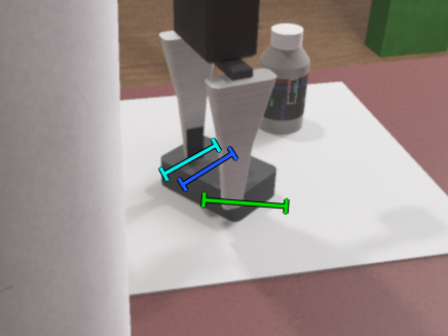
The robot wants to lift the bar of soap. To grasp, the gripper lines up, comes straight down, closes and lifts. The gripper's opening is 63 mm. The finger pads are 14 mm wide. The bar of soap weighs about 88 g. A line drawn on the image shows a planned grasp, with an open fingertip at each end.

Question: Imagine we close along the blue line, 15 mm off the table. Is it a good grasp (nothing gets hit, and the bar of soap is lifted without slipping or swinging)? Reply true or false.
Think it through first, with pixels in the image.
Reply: Open fingertips: (182, 184) and (232, 153)
Way in: clear.
The fingers overlap it by 9 mm from their tips.
Width at the pads: 53 mm
Once gripped, the pads press on it head-on.
Weight: about 88 g
Center of mass: (217, 175), 10 mm horizontally from the middle of where it's gripped
The pads can hold that.
Answer: true
